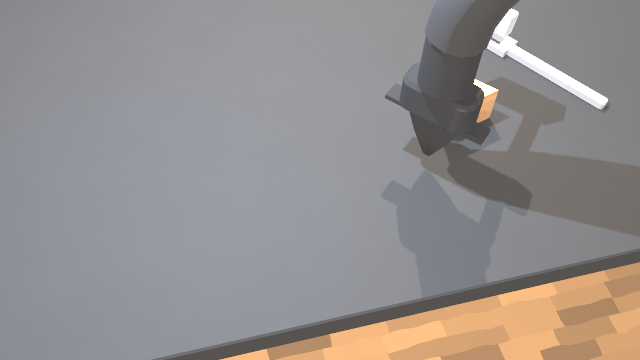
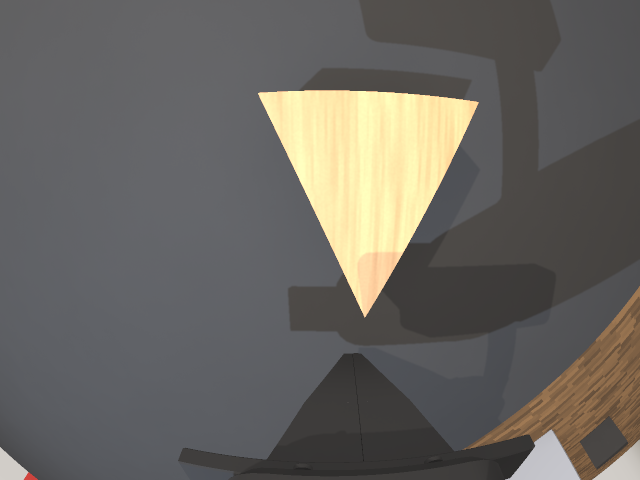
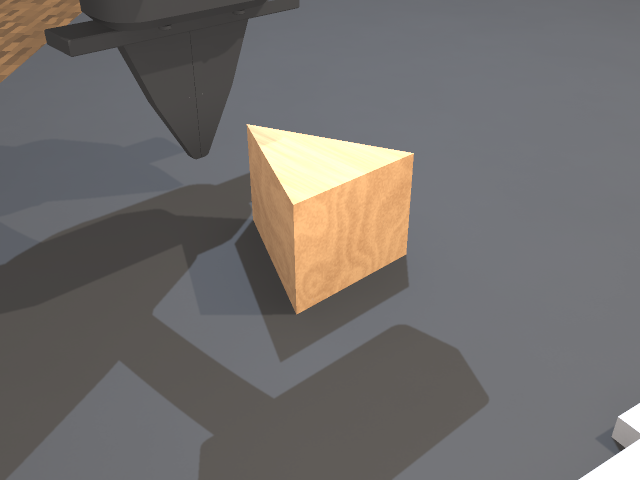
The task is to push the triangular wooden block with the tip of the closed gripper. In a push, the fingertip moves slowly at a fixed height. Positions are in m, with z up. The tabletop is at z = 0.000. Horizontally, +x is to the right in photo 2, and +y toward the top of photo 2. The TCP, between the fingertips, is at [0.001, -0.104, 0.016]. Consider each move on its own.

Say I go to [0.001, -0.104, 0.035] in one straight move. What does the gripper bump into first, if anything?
Nothing

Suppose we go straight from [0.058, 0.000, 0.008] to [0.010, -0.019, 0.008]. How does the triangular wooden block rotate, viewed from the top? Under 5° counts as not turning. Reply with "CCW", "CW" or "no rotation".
CCW

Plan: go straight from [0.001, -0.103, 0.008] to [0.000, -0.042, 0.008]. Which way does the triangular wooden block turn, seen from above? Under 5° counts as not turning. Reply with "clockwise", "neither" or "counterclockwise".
neither
